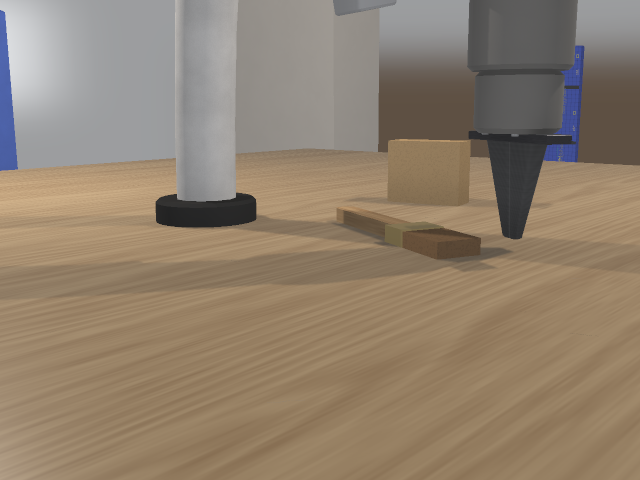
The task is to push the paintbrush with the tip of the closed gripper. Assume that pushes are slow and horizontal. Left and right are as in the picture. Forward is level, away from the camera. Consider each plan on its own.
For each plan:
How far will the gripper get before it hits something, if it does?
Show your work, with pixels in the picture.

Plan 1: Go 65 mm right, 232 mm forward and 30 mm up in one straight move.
Path of the gripper's tip: (511, 238) to (518, 166)
Height above the table: 8 mm to 38 mm
Nothing is in the way.
Answer: All the way

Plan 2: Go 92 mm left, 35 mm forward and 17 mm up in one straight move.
Path of the gripper's tip: (511, 238) to (378, 207)
Height above the table: 8 mm to 26 mm
Nothing is in the way.
Answer: All the way

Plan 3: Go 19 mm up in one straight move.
Path of the gripper's tip: (511, 238) to (513, 211)
Height above the table: 8 mm to 27 mm
Nothing is in the way.
Answer: All the way
